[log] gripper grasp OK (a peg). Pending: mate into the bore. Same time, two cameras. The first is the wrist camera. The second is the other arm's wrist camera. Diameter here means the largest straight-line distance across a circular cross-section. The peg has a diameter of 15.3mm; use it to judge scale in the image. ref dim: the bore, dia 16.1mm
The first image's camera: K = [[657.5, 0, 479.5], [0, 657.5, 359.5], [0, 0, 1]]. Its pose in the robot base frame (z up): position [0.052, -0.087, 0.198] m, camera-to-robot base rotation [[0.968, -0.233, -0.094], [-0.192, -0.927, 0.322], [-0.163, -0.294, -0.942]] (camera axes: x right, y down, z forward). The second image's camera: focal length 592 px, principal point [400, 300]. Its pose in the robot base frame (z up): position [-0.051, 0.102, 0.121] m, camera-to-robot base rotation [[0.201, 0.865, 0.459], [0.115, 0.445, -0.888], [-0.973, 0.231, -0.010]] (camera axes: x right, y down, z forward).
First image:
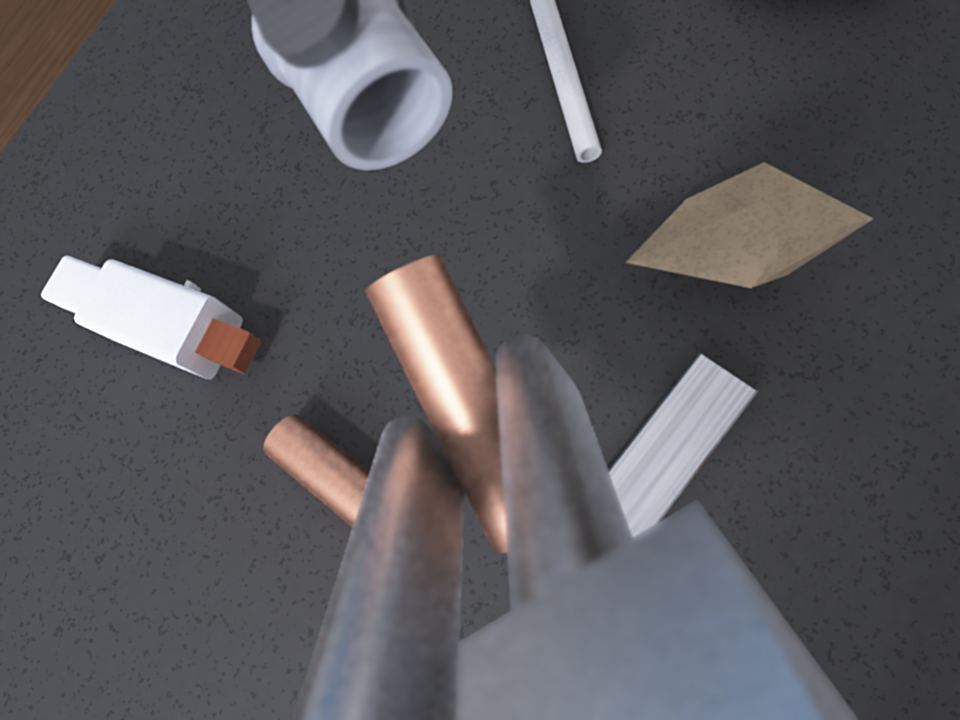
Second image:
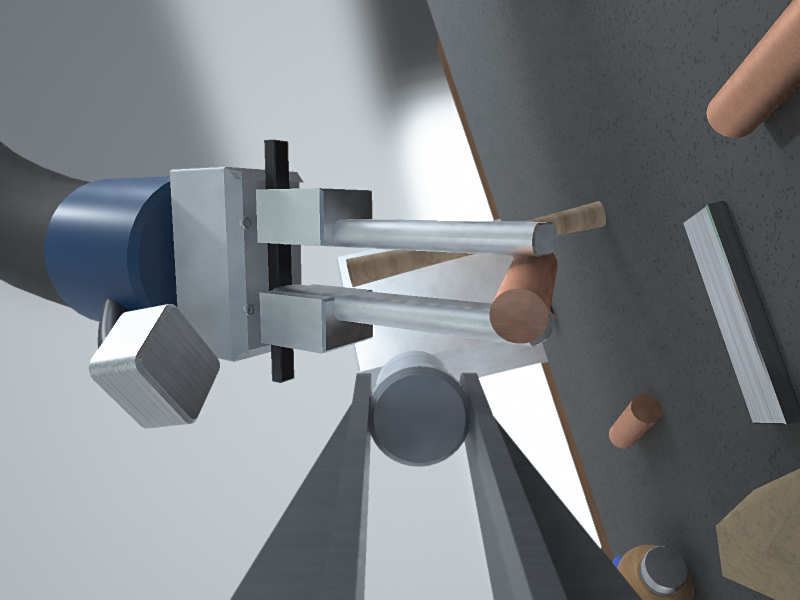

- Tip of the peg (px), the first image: [403, 273]
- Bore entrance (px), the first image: [392, 117]
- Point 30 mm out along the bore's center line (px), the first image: [501, 275]
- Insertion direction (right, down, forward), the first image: [-0.51, -0.80, 0.32]
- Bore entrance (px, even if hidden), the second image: [414, 388]
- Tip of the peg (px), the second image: [518, 316]
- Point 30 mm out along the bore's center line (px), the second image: [410, 361]
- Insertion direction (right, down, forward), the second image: [0.02, 0.13, -0.99]
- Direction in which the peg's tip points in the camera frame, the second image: [-0.29, 0.30, -0.91]
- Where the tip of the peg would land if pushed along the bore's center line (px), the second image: [523, 320]
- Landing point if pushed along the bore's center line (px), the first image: [389, 251]
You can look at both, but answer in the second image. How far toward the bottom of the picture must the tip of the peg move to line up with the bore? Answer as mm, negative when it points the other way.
17.7
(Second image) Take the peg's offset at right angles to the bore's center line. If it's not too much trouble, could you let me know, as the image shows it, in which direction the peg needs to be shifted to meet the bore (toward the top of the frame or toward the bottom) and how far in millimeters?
Toward the bottom of the frame, 17.7 mm
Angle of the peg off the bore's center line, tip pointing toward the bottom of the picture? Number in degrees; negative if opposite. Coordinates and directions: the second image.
10
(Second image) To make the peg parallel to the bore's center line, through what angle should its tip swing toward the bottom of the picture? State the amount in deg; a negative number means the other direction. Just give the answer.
-10
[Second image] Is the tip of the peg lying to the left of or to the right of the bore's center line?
Right
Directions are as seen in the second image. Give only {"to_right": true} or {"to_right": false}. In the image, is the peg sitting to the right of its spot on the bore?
{"to_right": true}
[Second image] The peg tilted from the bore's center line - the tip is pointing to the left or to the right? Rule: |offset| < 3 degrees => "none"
Left
